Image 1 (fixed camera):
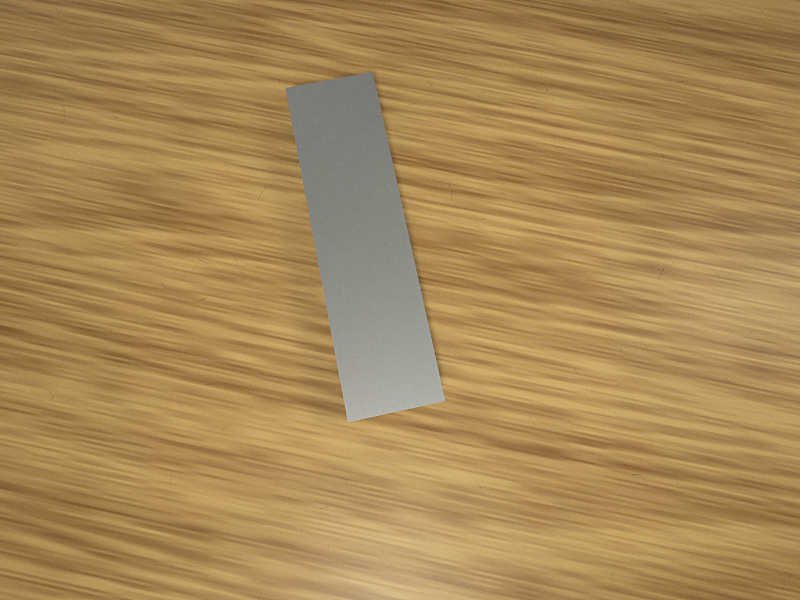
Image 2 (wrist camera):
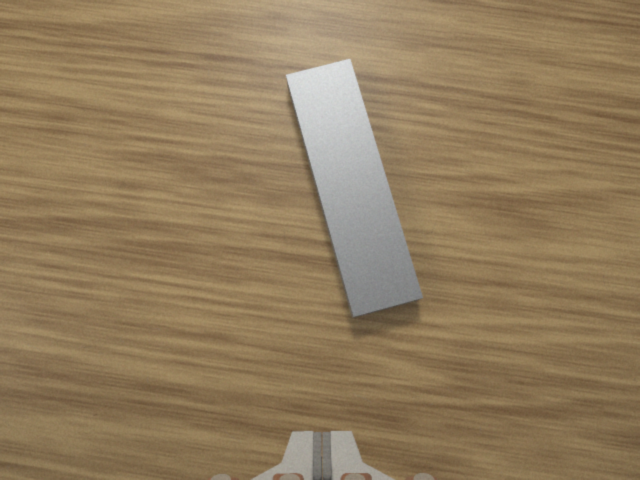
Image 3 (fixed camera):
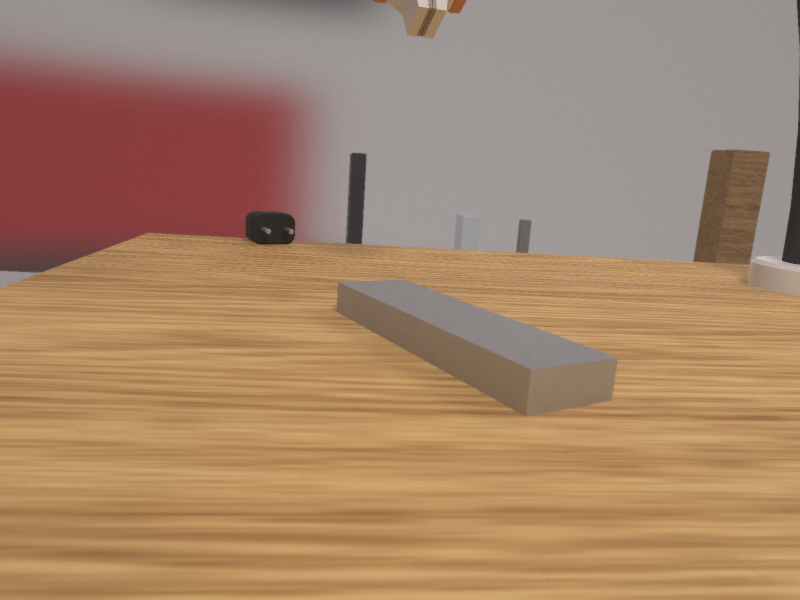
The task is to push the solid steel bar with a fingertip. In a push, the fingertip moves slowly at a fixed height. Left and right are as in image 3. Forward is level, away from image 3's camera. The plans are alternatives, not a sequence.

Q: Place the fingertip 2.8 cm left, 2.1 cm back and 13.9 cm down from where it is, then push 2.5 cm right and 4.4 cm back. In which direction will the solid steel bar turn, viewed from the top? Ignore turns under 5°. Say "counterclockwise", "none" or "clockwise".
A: none

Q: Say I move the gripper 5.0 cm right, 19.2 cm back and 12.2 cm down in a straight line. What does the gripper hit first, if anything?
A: Nothing

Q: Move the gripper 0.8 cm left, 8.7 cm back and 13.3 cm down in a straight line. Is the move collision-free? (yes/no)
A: no
